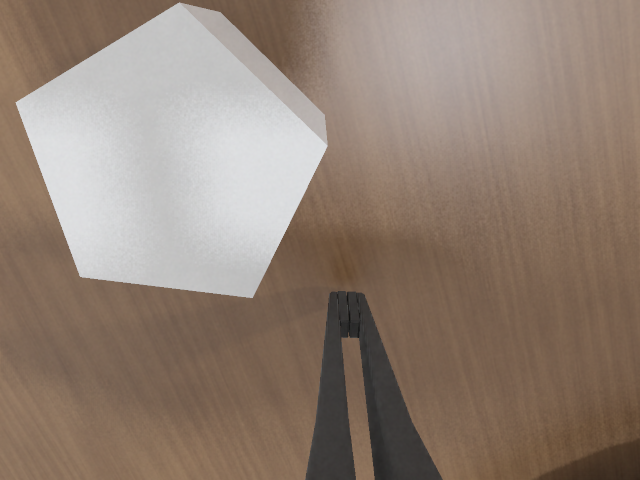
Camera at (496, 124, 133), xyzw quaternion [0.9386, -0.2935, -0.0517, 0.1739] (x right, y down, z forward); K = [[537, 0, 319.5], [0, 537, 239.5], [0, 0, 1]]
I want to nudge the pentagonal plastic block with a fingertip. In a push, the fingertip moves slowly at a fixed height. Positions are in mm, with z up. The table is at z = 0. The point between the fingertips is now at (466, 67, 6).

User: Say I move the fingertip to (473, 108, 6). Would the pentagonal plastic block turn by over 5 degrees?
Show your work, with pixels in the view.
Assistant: The push goes from (346, 298) to (274, 153).
In the view, it goes mostly up.
The center of mass is at (195, 151). Projected to the push's height, it's at (207, 139).
The push's line passes right of the center of mass.
Pushing up, right of the center of mass, turns it counterclockwise.
Answer: Yes
